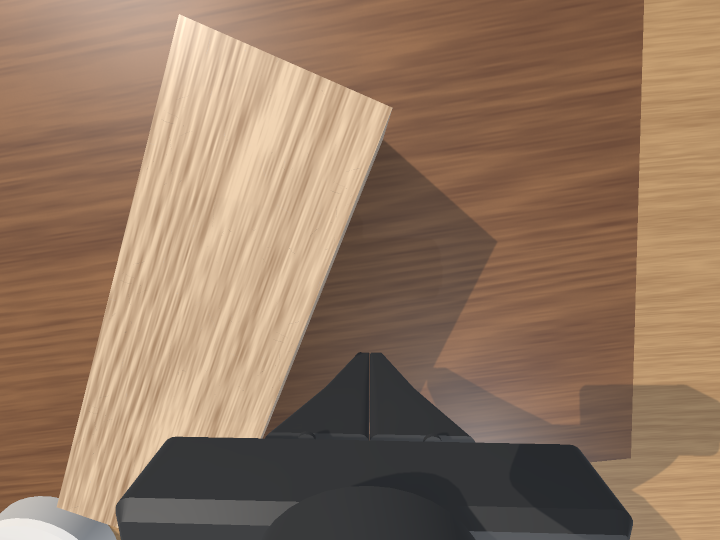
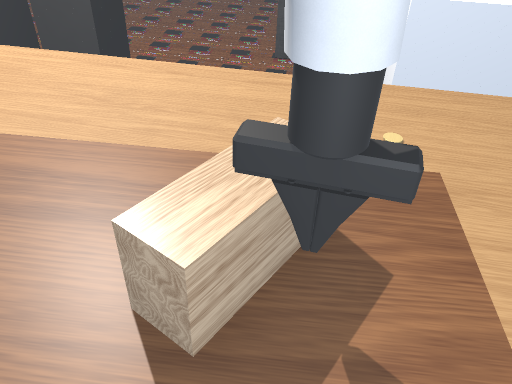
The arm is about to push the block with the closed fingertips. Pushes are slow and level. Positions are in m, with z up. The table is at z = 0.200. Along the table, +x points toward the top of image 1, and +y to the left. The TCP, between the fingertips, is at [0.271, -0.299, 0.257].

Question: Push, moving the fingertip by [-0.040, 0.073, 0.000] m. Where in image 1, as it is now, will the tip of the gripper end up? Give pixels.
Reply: [213, 440]

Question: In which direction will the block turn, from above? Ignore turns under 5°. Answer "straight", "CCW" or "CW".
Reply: CW

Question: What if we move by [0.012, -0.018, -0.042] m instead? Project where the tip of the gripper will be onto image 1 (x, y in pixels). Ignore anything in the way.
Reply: [403, 306]

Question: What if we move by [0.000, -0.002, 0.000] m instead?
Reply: [374, 365]

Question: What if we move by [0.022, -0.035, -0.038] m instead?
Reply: [438, 290]

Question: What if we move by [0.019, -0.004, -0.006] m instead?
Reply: [379, 317]

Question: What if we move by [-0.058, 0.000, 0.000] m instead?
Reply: [369, 475]

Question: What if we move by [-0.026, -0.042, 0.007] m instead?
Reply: [466, 429]

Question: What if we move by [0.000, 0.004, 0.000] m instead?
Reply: [359, 364]
